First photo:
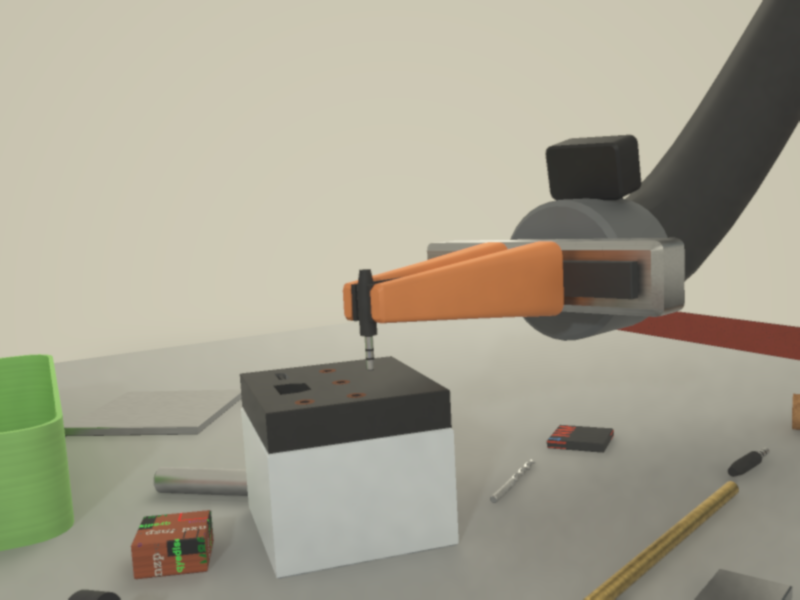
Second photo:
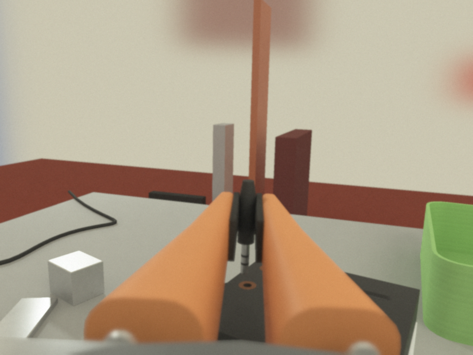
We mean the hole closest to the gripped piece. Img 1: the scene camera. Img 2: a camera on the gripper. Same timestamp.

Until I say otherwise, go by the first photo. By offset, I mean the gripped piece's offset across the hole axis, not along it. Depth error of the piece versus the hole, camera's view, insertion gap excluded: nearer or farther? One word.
farther
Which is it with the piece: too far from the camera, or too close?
Too far from the camera, 3.7 mm.
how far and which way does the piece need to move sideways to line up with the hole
6.2 mm left
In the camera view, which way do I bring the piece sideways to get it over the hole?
To the left
